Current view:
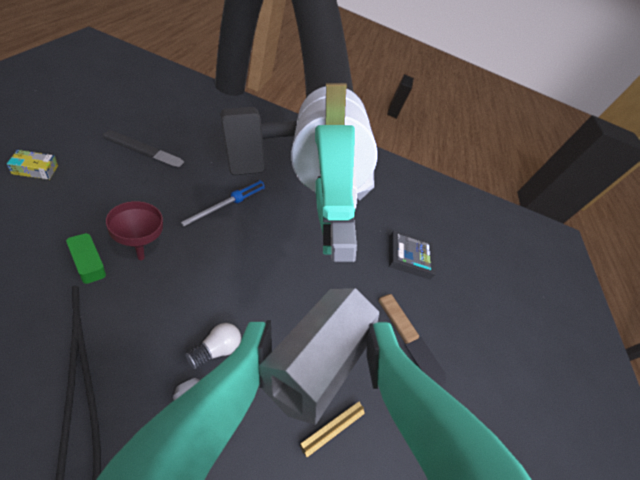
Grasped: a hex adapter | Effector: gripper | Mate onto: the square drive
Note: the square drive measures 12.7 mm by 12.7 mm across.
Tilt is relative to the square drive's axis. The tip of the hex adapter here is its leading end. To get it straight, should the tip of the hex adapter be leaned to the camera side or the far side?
Lean it 12° to the camera side.
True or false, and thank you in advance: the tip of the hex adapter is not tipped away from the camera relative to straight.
False
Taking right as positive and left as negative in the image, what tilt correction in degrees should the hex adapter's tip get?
-31°
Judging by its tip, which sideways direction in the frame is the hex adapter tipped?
Right
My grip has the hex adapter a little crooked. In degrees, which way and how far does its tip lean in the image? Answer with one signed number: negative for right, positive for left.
-31°
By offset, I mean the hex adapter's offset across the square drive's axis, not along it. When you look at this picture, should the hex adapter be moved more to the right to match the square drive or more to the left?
left
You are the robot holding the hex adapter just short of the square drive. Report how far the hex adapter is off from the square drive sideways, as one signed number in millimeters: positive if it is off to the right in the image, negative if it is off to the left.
+2 mm
